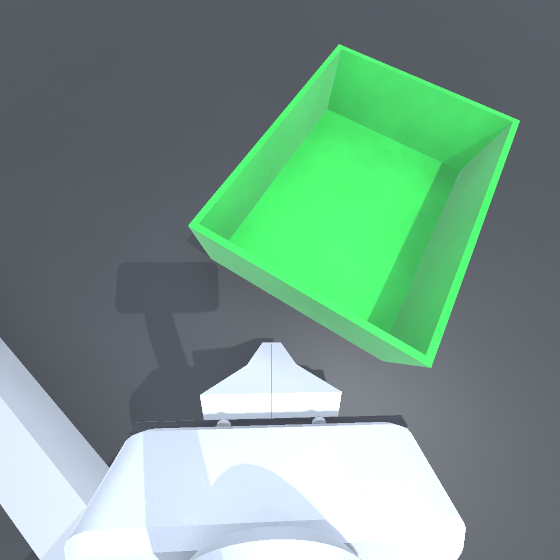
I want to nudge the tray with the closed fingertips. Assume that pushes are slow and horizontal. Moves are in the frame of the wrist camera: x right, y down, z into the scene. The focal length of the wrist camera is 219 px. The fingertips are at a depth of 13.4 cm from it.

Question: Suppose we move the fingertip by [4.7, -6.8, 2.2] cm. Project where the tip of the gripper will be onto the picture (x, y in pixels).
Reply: [338, 242]

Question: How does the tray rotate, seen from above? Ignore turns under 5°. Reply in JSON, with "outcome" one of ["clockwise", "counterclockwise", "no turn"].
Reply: {"outcome": "no turn"}
